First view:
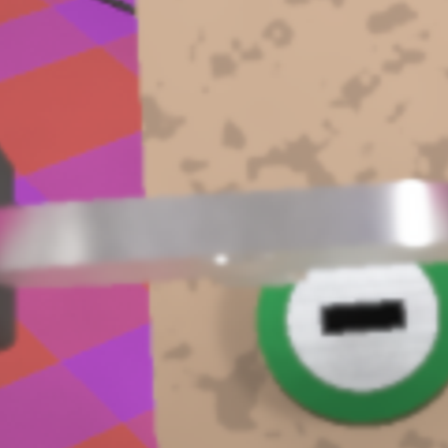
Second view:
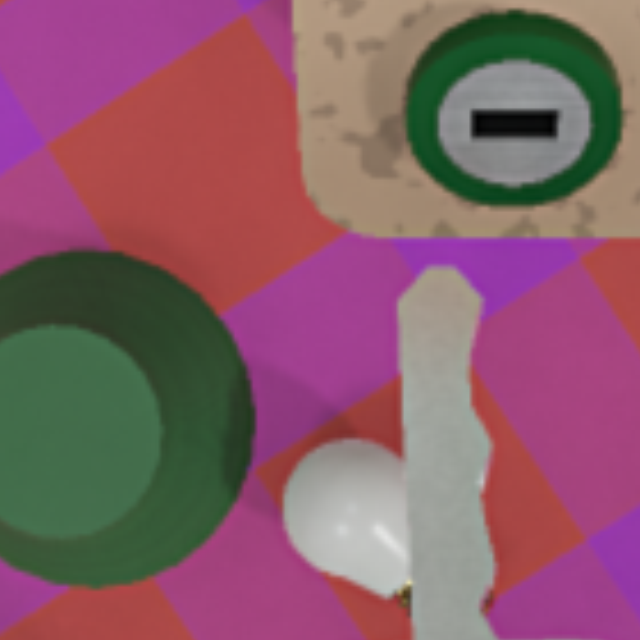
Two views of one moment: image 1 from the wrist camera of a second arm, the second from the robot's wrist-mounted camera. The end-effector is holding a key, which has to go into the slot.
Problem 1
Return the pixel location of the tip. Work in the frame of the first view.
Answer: (269, 272)
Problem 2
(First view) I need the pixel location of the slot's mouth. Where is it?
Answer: (363, 317)
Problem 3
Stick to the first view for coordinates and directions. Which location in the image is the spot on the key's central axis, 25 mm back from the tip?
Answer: (256, 255)
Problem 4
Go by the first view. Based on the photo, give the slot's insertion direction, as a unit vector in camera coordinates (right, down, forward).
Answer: [-0.13, 0.23, 0.97]
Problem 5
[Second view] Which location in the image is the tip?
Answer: (440, 276)
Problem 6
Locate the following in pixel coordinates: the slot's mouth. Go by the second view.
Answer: (514, 124)
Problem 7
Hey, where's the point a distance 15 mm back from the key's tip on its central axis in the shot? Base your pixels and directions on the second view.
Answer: (451, 446)
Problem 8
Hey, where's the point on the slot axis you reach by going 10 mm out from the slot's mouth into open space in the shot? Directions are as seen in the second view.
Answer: (517, 201)
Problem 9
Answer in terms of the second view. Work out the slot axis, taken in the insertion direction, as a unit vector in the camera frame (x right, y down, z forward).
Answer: [-0.02, -0.65, 0.76]
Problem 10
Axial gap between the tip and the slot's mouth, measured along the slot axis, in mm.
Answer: 19 mm
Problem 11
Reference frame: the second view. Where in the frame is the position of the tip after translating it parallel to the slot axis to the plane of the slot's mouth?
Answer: (442, 123)
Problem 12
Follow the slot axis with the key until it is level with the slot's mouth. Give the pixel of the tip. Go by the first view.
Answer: (292, 321)
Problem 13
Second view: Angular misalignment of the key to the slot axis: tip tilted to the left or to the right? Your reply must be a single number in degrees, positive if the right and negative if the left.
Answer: -3
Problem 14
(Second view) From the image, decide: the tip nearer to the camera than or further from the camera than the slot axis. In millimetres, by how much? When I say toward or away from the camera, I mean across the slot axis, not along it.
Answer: 0 mm
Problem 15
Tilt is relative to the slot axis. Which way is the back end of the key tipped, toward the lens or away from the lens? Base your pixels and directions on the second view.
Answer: Away from the lens
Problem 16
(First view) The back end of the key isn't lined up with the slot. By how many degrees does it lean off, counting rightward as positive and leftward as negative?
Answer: +4°
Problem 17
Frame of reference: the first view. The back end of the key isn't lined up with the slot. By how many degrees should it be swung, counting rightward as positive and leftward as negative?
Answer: -4°
